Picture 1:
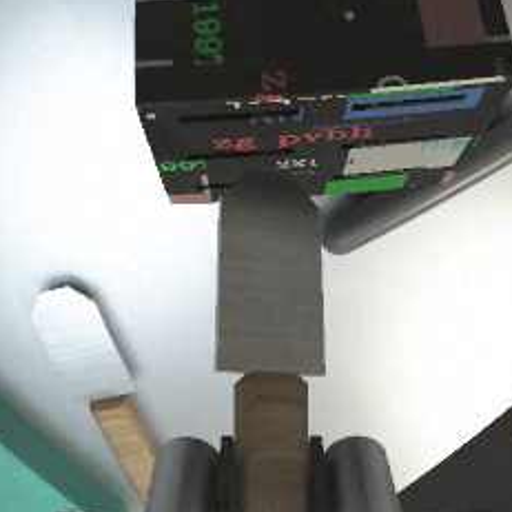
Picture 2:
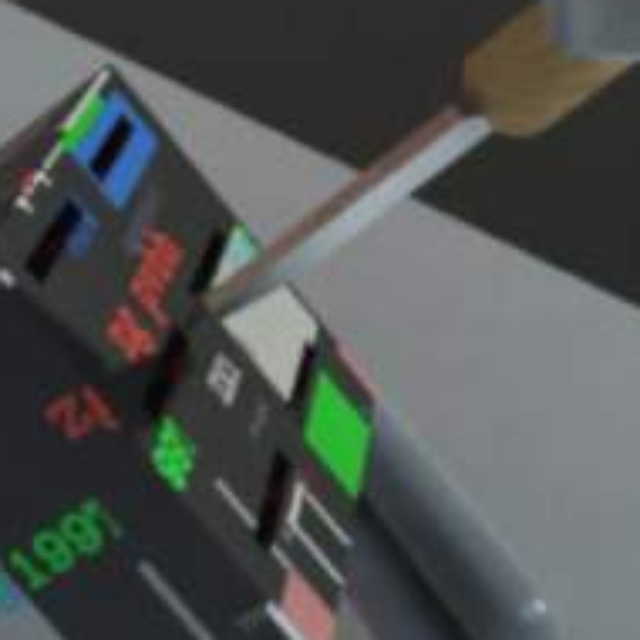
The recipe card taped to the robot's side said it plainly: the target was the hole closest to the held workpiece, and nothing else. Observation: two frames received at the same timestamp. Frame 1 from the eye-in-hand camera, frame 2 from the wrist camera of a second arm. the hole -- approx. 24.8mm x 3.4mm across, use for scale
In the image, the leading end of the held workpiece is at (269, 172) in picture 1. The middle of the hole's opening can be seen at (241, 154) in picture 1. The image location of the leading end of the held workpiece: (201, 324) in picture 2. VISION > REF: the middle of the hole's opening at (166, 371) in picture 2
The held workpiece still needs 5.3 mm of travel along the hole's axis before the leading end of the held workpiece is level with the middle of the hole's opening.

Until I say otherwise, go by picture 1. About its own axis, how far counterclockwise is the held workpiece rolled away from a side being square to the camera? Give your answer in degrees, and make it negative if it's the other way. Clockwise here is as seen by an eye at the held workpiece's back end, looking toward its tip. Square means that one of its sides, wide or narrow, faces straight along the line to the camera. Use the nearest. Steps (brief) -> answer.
Across its tip, its midline runs from (249, 169) to (290, 175)
Square to the camera, that would run from (247, 172) to (291, 172)
So it's rolled about 21° clockwise
Answer: -21
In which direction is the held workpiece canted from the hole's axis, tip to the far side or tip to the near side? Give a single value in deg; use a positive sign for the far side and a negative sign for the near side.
4
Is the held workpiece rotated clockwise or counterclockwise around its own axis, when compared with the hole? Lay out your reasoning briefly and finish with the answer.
Across its tip, its midline runs from (249, 169) to (290, 175)
Matched to the hole, that would run from (247, 172) to (291, 172)
So it's rolled about 20° clockwise
Answer: clockwise
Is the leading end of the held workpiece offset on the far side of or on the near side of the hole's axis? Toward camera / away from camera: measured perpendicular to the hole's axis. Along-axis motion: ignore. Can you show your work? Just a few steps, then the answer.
Picture 1: tip at (269, 172), hole at (241, 154)
Picture 2: tip at (201, 324), hole at (166, 371)
Let g be the gap along the axis, d the offset away from picture 1's camera, and s the offset to the right in picture 1
s ≈ 6.2 mm
In picture 1 it looks 4.6 mm out along the axis: 0.93 g + 0.36 d - 0.01 s = 4.6
In picture 2 it looks -2.5 mm across the axis (down is positive): 0.96 d - 0.28 s = -2.5
Solving: g = 5.3 mm, d = -0.8 mm
Answer: near side
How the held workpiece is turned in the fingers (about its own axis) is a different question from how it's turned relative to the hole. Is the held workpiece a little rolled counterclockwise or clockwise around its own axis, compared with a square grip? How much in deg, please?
clockwise, 20°
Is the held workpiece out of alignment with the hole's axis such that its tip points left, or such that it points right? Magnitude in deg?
right, 4°
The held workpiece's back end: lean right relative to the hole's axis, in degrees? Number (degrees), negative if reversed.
-4
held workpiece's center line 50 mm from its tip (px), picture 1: (270, 390)
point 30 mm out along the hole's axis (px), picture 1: (250, 280)
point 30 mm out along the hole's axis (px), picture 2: (357, 242)
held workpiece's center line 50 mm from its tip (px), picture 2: (513, 87)
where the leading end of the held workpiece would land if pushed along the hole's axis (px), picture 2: (170, 345)
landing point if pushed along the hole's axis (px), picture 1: (268, 151)
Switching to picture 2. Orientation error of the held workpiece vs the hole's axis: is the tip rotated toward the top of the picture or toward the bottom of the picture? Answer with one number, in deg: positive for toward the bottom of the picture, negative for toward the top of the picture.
3
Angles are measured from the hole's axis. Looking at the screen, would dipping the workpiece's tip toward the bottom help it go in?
No
